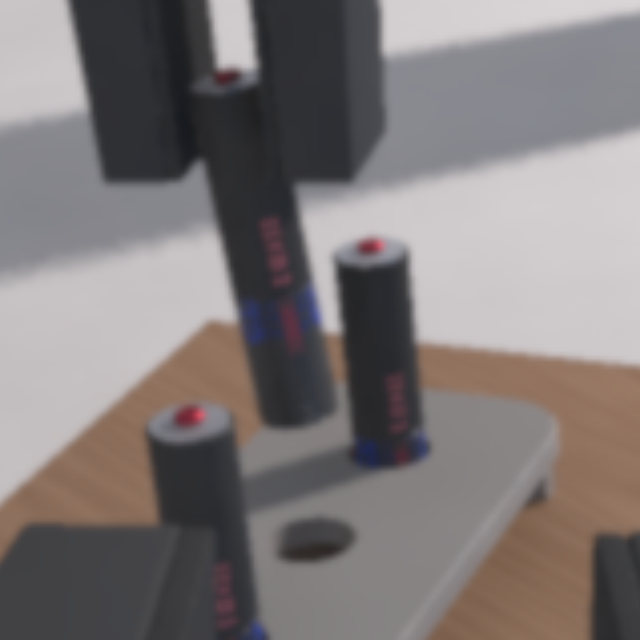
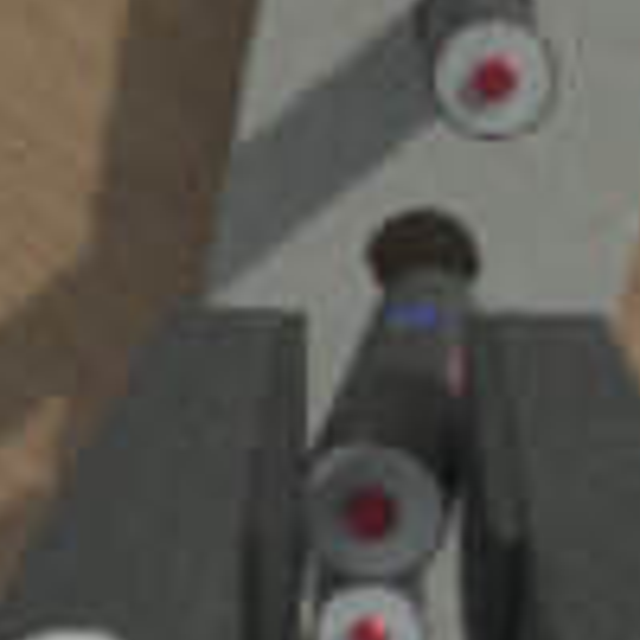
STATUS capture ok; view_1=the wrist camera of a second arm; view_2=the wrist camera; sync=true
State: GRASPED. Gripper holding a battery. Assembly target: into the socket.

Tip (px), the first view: [300, 414]
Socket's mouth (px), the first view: [311, 539]
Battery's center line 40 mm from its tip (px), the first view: [235, 112]
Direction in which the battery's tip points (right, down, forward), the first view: [0.18, 0.92, 0.36]
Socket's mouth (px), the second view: [422, 263]
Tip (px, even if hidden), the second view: [429, 321]
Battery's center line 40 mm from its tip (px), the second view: [378, 487]
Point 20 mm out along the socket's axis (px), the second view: [426, 329]
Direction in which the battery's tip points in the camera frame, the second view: [0.11, -0.21, 0.97]
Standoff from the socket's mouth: 18 mm
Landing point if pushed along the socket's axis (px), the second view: [425, 261]
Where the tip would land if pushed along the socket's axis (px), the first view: [314, 539]

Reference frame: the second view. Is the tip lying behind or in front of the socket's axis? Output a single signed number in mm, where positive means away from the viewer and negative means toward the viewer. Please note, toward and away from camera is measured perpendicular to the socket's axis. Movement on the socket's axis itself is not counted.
0

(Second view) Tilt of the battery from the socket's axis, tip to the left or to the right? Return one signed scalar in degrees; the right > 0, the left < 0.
6

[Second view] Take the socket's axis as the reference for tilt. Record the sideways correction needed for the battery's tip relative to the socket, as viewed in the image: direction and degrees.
Left, 6°

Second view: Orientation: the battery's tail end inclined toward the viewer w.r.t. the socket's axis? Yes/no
Yes

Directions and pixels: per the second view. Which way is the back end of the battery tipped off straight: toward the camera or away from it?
The back end is tipped toward the camera.
